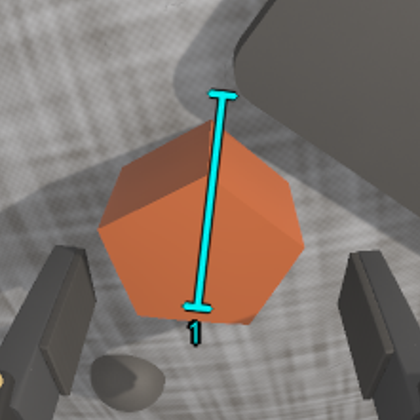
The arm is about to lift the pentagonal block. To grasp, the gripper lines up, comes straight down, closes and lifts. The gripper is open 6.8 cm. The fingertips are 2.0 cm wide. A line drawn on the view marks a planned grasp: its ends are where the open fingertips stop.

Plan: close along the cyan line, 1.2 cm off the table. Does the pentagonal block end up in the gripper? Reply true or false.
true
